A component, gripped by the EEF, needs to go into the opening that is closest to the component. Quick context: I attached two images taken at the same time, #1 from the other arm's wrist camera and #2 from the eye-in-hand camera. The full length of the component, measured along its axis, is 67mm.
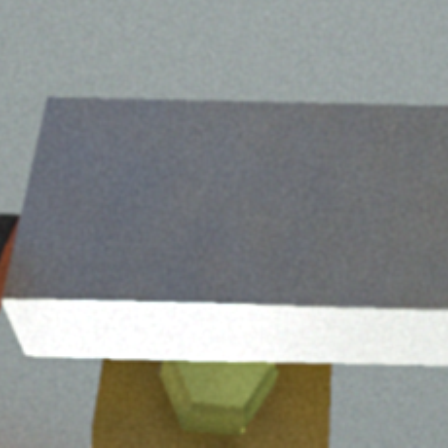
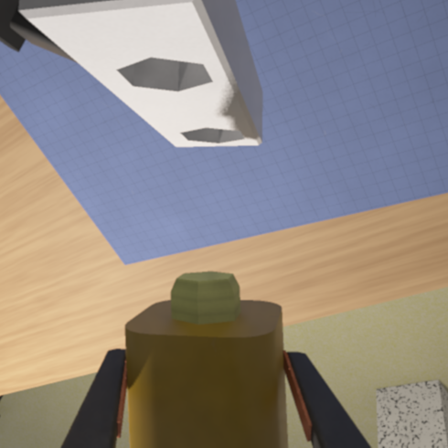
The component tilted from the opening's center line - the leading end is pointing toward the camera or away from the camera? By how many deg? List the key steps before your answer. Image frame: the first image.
Leading end at [222, 359]
30 mm back along its center line: [206, 418]
If it were straight, that would be at [232, 428]
The difference has a component of 14.9 px away from the camera
At about 6.03 px/mm, that's 14.9 / 6.03 = 2.5 mm
Its back end leans asin(2.5 / 30) = 5° that way, so its leading end points toward the camera
Answer: 5° toward
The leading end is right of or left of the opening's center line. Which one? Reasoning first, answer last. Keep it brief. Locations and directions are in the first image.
Leading end at [222, 359], opening at [154, 247]
Gap along the axis ≈ 37.1 mm
Pushed straight in, it lands at [207, 246]
Its miss has a component of 52.5 px right
Scale that way ≈ 7.91 px/mm
Offset = 52.5 / 7.91 = 6.6 mm
Answer: Right
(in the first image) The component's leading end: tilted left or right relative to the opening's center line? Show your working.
Leading end at [222, 359]
30 mm back along its center line: [206, 418]
If it were straight, that would be at [232, 428]
The difference has a component of 23.5 px left
At about 5.91 px/mm, that's 23.5 / 5.91 = 4.0 mm
Its back end leans asin(4.0 / 30) = 8° that way, so its leading end points right
Answer: Right
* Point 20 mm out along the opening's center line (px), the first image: [168, 313]
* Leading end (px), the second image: [205, 275]
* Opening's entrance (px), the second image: [212, 135]
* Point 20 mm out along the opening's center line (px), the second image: [210, 209]
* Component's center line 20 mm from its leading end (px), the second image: [208, 356]
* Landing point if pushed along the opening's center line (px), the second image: [209, 129]
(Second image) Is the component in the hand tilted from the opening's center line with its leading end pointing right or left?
Left
